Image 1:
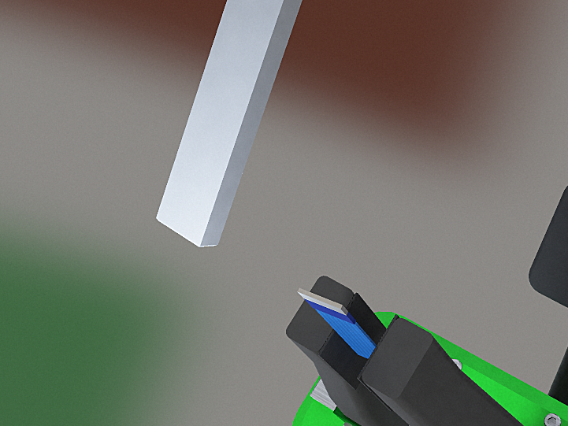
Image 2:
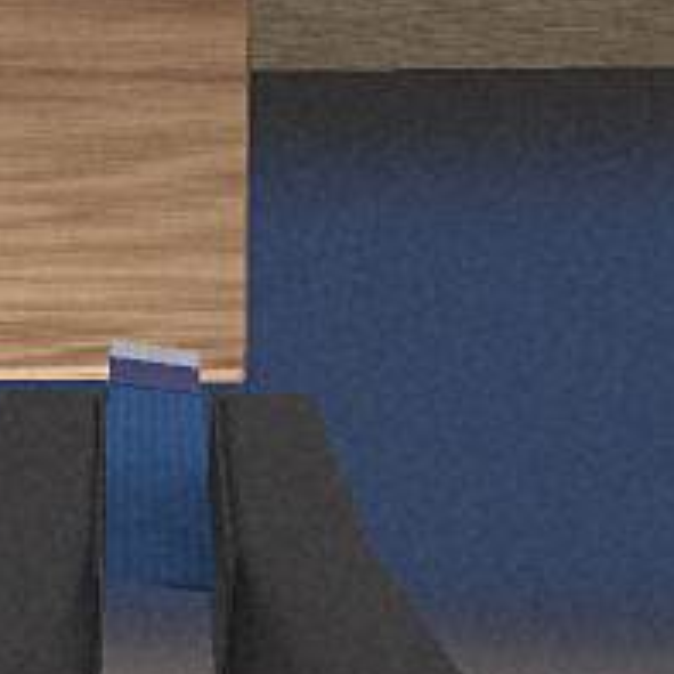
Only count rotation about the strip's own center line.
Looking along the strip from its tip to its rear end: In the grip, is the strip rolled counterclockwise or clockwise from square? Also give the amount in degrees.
counterclockwise, 7°

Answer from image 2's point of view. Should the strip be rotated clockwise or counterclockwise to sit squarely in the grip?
counterclockwise

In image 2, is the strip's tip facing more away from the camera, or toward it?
away

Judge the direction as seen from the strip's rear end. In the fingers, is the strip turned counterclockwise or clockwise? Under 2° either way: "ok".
clockwise

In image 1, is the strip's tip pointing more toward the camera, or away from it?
toward
